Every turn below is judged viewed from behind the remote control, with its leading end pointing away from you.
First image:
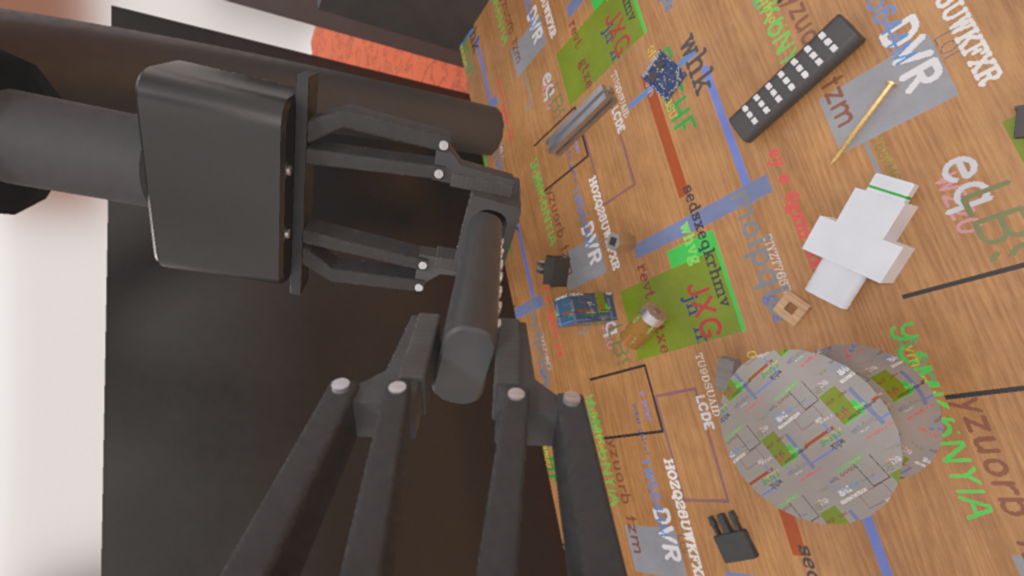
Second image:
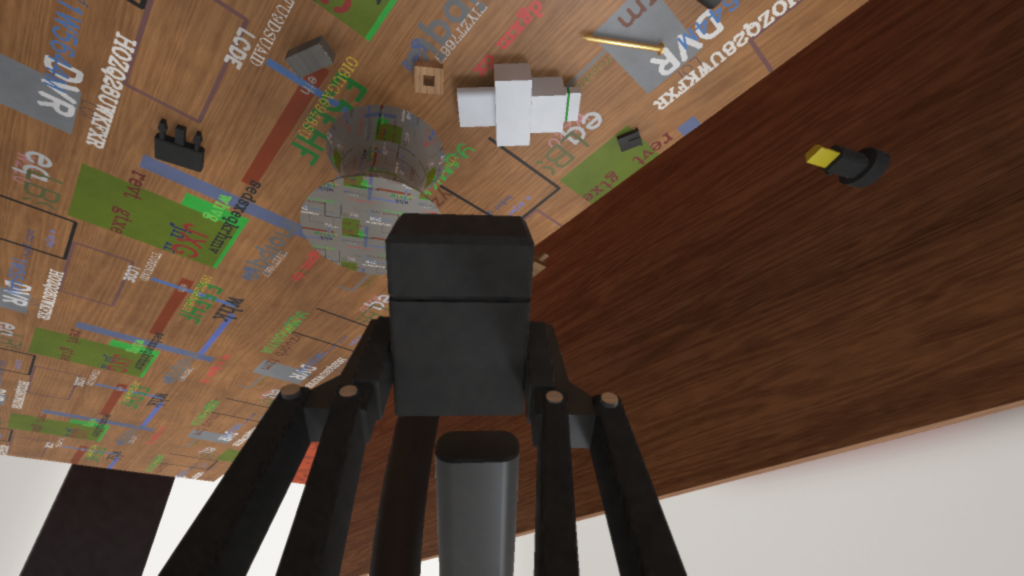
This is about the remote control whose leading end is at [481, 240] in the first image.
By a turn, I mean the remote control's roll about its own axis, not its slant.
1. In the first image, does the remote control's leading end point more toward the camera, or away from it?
Away
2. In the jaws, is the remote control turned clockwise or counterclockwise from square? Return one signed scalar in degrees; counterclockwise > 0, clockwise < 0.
-12
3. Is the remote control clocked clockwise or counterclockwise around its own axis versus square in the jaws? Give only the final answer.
Clockwise
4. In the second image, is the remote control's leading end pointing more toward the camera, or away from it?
Toward
